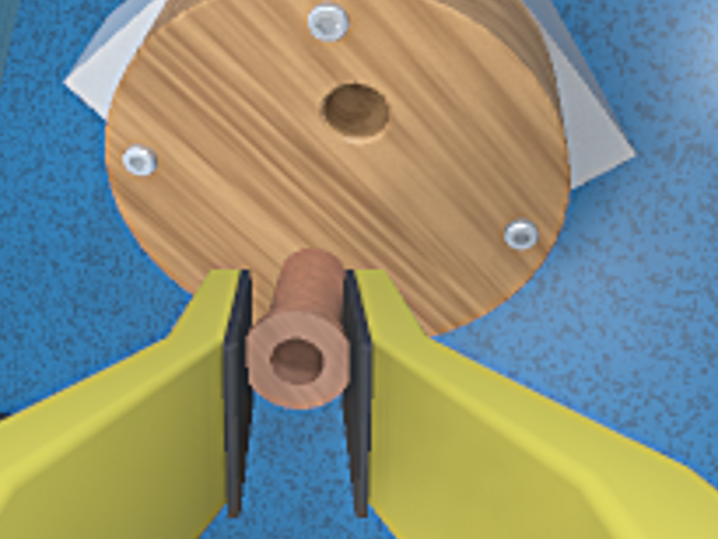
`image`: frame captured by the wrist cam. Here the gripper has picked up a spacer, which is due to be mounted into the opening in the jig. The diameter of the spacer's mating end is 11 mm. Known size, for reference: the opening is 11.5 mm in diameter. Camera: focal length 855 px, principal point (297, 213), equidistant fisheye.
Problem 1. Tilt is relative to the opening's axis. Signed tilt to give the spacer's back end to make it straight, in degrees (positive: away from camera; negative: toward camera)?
+22°

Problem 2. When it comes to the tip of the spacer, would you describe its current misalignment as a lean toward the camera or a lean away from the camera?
Away

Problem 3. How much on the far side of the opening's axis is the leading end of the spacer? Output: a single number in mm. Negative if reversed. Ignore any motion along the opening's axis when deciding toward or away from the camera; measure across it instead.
14.6

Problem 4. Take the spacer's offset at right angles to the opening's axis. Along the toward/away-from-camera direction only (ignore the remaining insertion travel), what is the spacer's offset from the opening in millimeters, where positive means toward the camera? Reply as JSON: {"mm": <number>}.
{"mm": -14.6}

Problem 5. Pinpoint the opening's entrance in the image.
(356, 114)

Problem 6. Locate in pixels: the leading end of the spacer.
(313, 279)

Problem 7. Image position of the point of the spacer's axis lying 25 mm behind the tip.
(298, 353)

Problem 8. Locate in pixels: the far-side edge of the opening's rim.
(351, 140)

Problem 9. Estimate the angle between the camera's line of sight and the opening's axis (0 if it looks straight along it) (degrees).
35 deg

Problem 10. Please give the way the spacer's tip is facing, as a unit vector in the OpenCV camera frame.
[0.09, -0.33, 0.94]

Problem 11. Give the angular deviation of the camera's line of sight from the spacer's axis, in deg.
24 deg

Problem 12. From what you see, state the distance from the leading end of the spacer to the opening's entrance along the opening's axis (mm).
26.9 mm

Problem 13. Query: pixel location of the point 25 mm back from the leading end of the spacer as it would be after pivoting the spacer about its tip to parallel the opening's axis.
(288, 403)

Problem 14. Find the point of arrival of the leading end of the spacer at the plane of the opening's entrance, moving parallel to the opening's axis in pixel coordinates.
(333, 176)

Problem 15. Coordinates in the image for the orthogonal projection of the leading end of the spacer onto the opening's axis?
(338, 215)

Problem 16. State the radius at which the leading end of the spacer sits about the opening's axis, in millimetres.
14.8 mm
